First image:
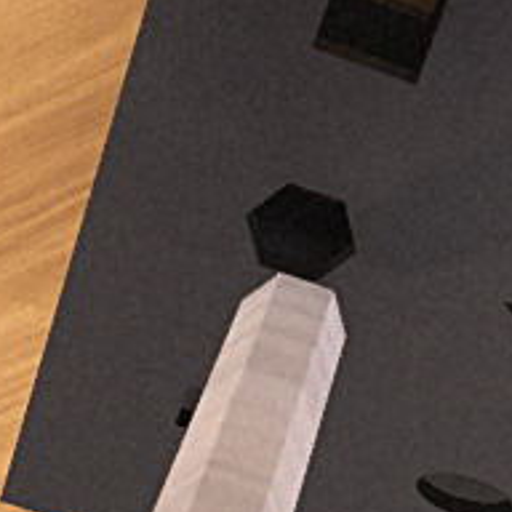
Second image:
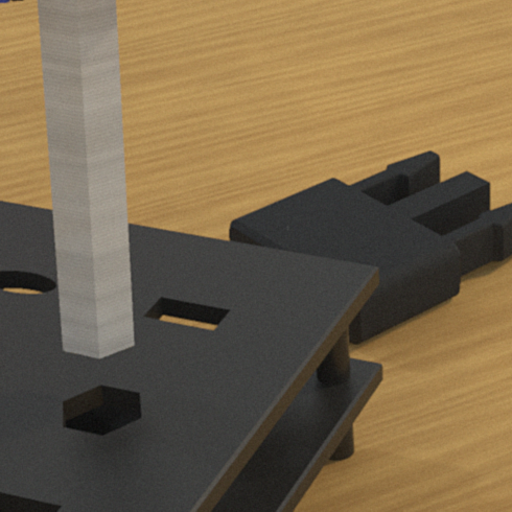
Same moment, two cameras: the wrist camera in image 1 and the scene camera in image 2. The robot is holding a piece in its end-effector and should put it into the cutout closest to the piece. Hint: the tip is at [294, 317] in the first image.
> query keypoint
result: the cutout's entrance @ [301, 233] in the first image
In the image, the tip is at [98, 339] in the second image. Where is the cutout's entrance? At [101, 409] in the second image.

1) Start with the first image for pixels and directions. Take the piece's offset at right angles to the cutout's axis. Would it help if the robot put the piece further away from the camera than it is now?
No
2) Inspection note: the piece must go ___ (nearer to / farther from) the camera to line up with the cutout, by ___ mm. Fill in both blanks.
Nearer to, 4.3 mm
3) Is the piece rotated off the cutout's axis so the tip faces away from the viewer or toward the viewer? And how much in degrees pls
3 deg toward
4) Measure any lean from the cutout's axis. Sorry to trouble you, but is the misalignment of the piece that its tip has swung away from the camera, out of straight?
No
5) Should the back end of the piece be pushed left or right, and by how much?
Right, 2°
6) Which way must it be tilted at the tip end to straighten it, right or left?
left
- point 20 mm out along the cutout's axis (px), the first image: [266, 348]
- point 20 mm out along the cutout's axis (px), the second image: [83, 276]
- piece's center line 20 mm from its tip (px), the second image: [89, 199]
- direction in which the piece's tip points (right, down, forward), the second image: [-0.05, 0.88, 0.48]
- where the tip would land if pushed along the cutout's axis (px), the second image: [104, 389]
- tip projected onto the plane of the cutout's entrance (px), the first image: [306, 274]
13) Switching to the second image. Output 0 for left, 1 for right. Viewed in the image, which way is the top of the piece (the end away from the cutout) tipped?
1
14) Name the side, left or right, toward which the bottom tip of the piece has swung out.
left
